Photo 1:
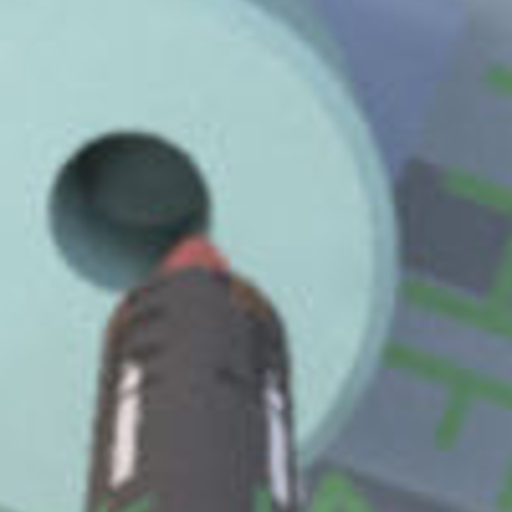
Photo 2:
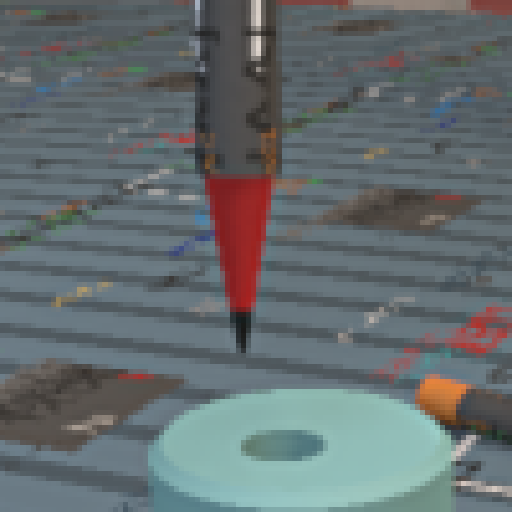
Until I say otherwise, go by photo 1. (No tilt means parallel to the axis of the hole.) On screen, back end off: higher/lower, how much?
Lower, 8°
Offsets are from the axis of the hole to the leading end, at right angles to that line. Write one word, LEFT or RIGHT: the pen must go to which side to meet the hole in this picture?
LEFT
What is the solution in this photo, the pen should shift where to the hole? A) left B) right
A
